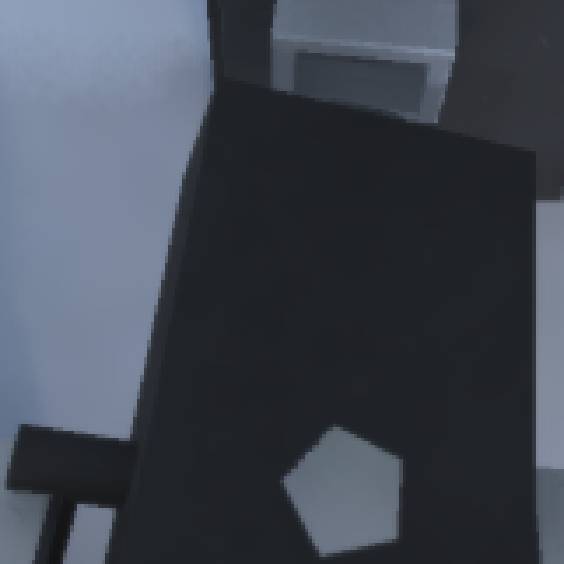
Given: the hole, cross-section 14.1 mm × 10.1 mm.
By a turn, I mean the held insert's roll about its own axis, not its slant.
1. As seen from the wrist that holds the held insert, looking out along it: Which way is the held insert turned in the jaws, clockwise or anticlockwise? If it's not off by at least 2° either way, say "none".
Clockwise
